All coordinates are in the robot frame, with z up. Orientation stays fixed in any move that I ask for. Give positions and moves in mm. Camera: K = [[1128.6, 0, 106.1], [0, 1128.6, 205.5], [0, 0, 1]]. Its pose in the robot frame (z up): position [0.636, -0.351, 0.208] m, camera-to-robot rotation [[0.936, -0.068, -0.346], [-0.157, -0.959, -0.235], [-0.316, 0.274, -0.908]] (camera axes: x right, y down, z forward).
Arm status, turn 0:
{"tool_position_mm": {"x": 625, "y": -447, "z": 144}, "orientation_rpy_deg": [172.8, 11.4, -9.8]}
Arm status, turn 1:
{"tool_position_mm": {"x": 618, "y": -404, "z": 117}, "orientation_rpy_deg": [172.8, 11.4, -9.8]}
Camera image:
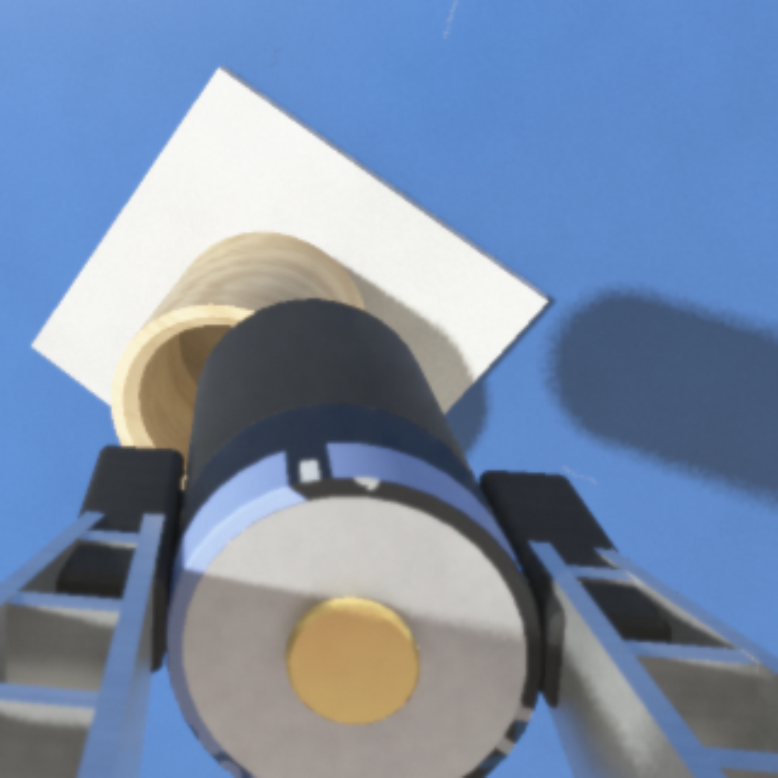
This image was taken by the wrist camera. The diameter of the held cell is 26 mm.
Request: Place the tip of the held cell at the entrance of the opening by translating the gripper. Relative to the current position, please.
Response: {"x": -21, "y": -18, "z": -37}
